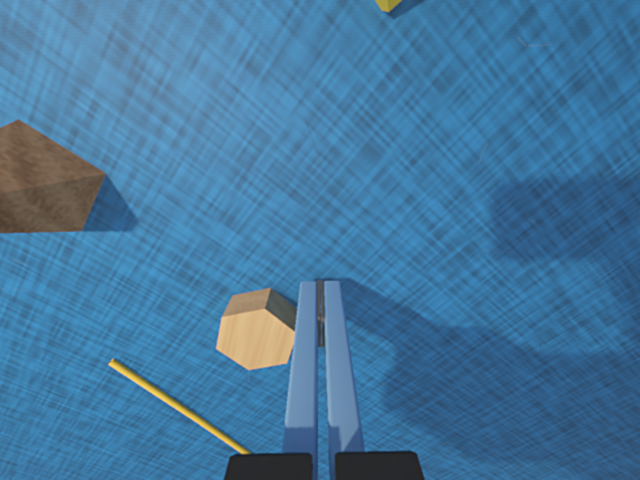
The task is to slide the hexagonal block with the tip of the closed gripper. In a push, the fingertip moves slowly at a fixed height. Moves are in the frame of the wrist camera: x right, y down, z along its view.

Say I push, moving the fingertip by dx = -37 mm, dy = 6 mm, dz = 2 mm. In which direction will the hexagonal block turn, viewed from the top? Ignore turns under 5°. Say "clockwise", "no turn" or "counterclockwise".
counterclockwise
